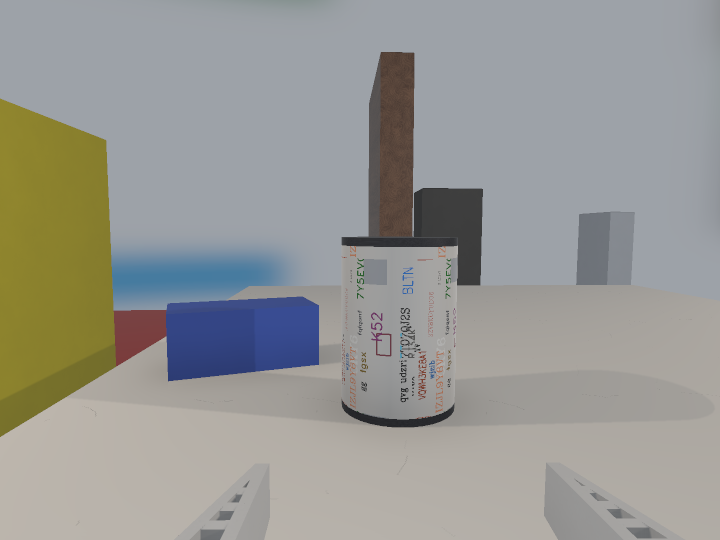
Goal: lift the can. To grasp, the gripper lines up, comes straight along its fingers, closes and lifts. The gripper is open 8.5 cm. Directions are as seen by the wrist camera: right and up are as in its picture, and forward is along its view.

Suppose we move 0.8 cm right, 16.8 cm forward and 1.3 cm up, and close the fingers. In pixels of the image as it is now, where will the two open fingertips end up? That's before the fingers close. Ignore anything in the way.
[331, 351] and [456, 351]

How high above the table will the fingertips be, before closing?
3.3 cm

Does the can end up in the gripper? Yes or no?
Yes
